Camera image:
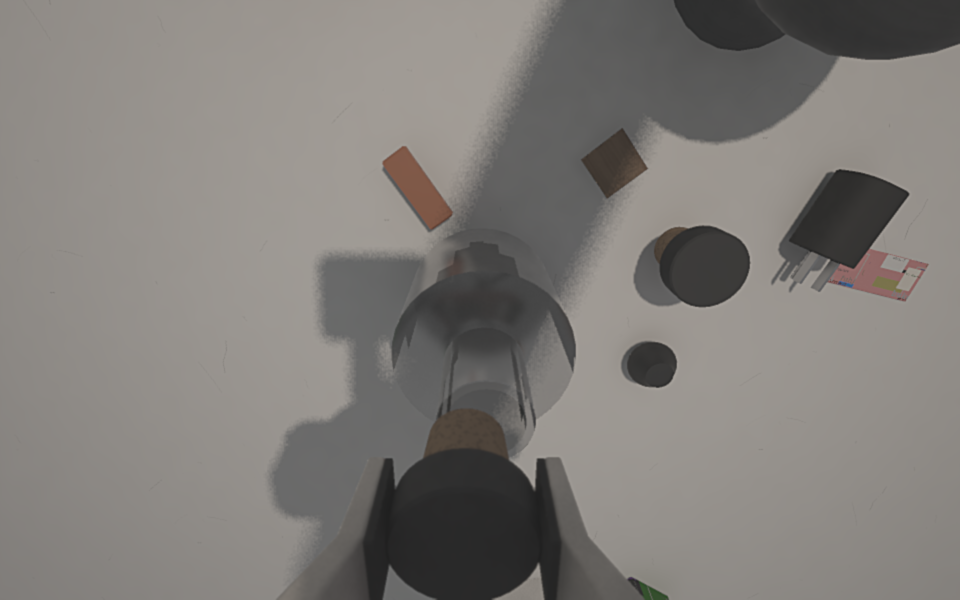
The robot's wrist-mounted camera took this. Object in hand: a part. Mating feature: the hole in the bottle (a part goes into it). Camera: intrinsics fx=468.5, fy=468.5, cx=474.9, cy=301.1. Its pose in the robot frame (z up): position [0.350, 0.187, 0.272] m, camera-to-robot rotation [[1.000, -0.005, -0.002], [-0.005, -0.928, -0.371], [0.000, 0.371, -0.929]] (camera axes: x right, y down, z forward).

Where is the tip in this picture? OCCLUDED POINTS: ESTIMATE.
[466, 440]
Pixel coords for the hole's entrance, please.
[486, 424]
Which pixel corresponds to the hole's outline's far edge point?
[485, 456]
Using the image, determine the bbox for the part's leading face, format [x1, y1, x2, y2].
[428, 408, 504, 470]
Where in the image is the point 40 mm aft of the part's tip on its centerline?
[464, 538]
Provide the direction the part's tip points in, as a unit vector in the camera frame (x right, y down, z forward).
[0.00, -0.37, 0.93]
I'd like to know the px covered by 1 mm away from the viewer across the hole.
2.3
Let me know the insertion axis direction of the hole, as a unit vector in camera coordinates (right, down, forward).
[0.00, -0.37, 0.93]
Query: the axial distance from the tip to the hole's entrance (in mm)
10 mm
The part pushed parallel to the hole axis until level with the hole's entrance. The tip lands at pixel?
[467, 421]
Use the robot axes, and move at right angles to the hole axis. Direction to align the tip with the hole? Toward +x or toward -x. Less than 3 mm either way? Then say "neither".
+x
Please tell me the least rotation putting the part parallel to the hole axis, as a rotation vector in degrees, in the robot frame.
[0, 0, 0]
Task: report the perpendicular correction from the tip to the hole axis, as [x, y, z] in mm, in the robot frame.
[6.9, -0.9, 0.0]
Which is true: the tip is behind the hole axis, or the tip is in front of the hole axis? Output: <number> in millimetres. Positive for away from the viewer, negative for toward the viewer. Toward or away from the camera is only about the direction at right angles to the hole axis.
-1
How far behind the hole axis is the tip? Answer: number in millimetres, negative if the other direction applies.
-1
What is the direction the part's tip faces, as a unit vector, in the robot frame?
[0.00, 0.00, -1.00]
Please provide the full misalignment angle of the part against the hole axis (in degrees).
0°
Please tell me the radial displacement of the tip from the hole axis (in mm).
7 mm
